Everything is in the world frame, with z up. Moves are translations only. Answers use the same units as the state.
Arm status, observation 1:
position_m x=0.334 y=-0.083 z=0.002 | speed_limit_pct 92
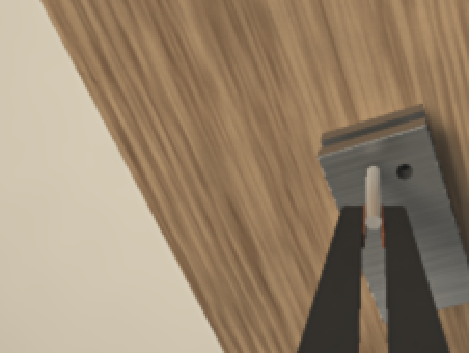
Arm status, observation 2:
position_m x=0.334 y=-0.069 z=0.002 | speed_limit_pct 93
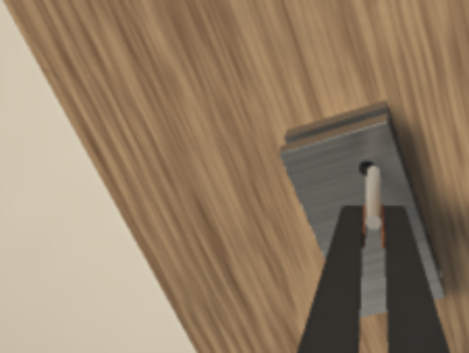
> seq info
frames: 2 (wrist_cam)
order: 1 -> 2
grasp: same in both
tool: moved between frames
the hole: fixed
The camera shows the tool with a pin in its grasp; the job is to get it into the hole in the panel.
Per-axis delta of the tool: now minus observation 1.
x=0.000 y=0.014 z=0.000

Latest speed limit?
93%
